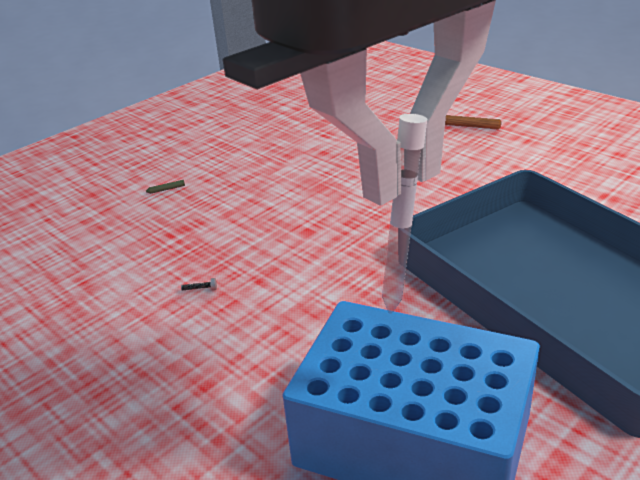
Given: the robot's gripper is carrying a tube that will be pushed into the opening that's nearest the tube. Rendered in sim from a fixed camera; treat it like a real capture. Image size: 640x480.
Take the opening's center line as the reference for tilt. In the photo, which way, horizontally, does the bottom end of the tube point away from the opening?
Left

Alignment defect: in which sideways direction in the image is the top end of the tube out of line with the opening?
Right

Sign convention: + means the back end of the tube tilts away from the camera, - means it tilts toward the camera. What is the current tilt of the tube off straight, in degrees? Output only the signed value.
+6

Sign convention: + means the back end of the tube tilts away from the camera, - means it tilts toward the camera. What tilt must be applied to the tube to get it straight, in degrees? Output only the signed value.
-6

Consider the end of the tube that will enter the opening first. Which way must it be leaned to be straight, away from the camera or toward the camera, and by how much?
Away from the camera, 6°
